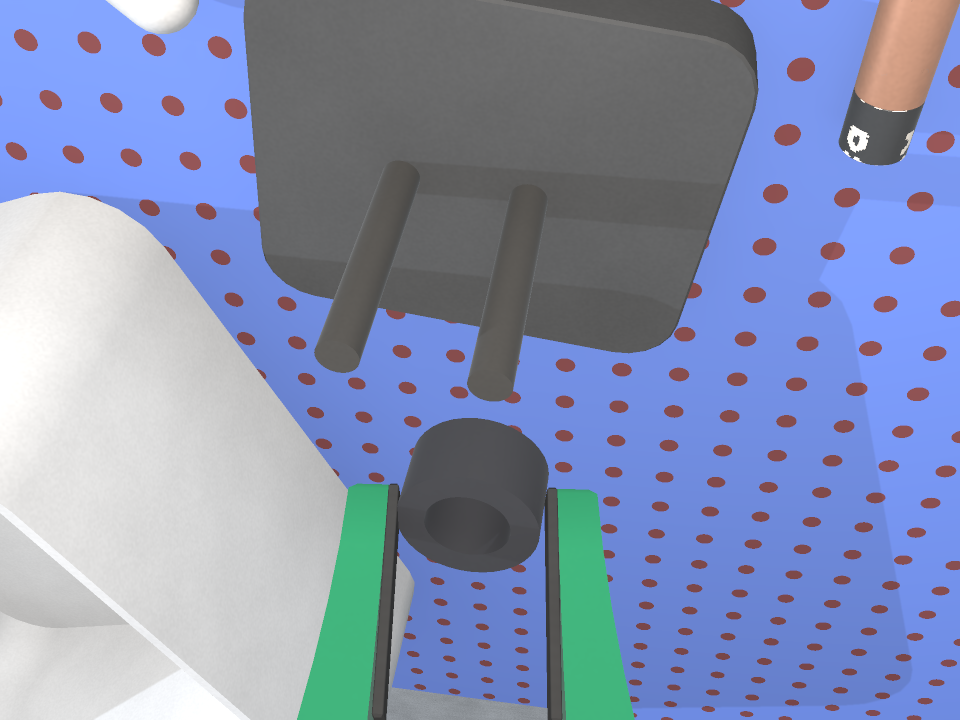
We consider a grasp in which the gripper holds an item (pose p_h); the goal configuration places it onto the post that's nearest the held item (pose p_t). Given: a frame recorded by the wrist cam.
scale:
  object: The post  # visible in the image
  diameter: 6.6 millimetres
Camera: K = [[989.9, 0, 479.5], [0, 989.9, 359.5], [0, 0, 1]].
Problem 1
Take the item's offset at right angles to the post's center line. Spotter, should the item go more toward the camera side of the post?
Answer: Yes

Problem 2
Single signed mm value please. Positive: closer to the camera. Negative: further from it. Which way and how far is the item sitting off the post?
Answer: -2.3

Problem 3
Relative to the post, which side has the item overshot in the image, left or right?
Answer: Right

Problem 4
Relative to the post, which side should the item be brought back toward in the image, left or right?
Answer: Left

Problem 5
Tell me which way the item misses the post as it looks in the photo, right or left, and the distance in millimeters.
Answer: Right, 0.9 millimeters

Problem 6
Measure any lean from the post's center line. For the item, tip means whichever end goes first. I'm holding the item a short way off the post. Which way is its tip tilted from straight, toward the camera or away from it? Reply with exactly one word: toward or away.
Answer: away

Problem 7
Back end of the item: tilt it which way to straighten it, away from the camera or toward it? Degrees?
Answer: Away from the camera, 5.6°
